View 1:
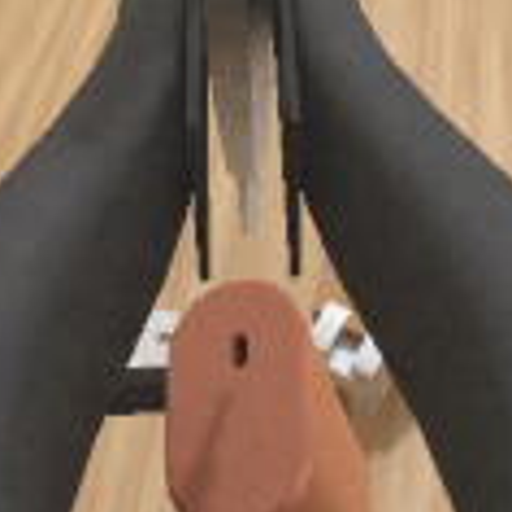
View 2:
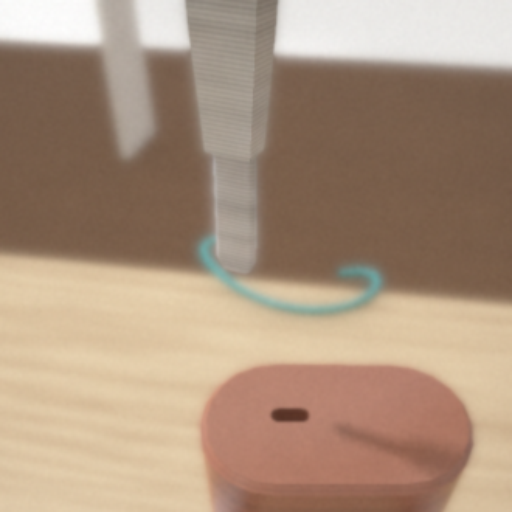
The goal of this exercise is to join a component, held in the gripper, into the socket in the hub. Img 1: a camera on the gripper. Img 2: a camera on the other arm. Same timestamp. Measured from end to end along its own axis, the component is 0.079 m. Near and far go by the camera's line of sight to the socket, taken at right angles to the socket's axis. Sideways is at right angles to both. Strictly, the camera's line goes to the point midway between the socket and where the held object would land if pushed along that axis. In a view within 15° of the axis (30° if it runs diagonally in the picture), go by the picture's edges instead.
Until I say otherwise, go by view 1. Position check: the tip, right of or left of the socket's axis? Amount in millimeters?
right, 6.5 mm
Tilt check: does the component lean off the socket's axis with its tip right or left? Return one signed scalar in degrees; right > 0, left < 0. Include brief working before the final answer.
Tip at (251, 224)
20 mm back along its center line: (243, 92)
If it were straight, that would be at (195, 95)
The difference has a component of 44.1 px right
At about 11.15 px/mm, that's 44.1 / 11.15 = 4.0 mm
Its tail end leans asin(4.0 / 20) = 12° that way, so its tip points left
Answer: -12
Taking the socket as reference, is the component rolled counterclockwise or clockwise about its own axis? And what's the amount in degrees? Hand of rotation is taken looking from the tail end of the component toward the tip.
clockwise, 23°
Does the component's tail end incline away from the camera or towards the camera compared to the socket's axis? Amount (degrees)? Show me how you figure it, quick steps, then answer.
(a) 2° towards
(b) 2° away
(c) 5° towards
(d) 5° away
Tip at (251, 224)
20 mm back along its center line: (243, 92)
If it were straight, that would be at (195, 95)
The difference has a component of 15.3 px towards the camera
At about 8.29 px/mm, that's 15.3 / 8.29 = 1.8 mm
Its tail end leans asin(1.8 / 20) = 5° that way, so its tip points away from the camera
Answer: c
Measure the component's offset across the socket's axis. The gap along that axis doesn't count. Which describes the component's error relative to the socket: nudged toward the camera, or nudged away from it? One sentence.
It's nudged away from the camera.
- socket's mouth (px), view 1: (239, 350)
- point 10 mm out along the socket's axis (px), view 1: (213, 297)
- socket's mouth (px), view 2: (290, 415)
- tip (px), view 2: (236, 269)
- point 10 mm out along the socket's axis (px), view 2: (293, 346)
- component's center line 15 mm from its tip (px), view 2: (233, 74)
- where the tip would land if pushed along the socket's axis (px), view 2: (242, 372)
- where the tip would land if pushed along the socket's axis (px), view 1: (284, 299)
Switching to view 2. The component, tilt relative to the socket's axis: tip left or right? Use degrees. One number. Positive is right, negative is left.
-1
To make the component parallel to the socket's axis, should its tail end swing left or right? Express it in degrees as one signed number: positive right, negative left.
-1
